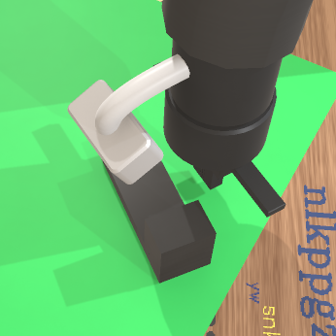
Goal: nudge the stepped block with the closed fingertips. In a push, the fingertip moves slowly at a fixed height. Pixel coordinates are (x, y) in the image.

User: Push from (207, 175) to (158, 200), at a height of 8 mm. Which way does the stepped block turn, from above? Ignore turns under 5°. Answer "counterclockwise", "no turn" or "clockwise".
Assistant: counterclockwise
